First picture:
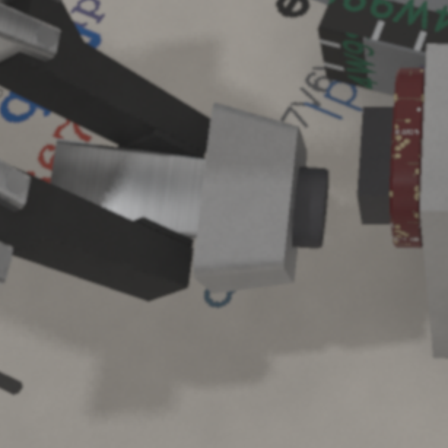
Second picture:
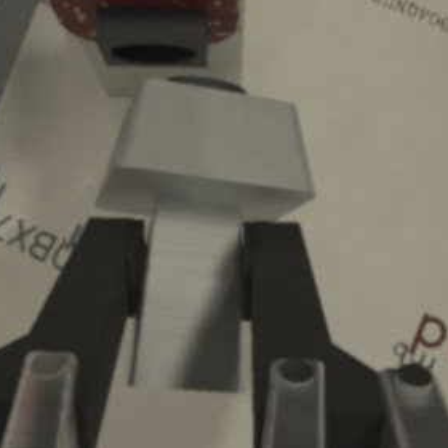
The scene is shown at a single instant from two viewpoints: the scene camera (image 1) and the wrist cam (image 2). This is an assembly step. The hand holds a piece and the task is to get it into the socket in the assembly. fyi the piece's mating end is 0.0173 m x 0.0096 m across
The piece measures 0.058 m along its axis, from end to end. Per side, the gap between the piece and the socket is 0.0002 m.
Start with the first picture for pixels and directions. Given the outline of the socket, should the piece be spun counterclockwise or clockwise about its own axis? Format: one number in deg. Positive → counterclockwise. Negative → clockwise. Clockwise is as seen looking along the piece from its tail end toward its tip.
16
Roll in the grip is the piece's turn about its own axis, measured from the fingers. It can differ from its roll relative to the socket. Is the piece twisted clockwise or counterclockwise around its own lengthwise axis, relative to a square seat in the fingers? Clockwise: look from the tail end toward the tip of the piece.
Clockwise
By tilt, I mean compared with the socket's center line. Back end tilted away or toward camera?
toward
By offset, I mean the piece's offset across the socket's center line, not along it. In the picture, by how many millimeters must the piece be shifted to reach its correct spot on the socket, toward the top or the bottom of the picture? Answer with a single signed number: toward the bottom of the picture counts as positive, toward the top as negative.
-9.3 mm
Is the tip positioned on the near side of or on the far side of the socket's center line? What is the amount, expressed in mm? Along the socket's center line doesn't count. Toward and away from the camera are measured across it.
Near side, 5.7 mm
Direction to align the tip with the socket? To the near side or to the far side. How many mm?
Far side, 5.7 mm
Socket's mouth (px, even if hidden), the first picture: (362, 165)
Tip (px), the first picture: (325, 208)
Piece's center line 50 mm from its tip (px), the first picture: (89, 191)
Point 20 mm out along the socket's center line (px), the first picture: (270, 164)
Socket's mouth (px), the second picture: (153, 54)
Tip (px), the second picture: (206, 87)
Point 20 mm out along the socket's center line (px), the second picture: (148, 149)
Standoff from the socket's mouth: 7.1 mm
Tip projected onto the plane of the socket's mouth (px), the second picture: (207, 53)
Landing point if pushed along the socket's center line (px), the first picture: (358, 208)
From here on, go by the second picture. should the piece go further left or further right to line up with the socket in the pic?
further left
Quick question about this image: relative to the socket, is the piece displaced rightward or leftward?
It's displaced rightward.
